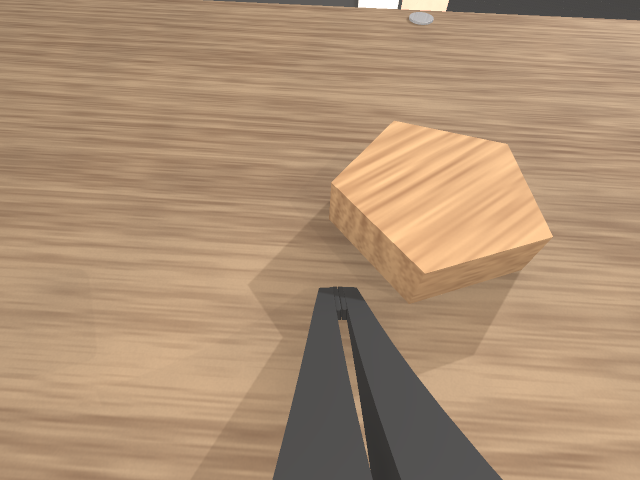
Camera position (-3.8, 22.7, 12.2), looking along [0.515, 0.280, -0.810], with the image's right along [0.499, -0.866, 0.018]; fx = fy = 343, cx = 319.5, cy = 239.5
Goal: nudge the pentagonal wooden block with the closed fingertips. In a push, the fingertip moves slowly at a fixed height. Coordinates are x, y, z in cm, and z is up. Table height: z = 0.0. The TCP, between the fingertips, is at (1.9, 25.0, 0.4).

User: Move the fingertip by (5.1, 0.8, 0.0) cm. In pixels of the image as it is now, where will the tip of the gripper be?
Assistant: (375, 198)

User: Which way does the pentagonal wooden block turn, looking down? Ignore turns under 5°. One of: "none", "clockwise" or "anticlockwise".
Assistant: clockwise

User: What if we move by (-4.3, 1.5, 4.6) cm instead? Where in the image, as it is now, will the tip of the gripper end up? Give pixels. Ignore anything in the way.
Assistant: (196, 314)

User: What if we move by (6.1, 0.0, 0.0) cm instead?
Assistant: (398, 191)

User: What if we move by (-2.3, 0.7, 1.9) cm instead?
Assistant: (286, 309)
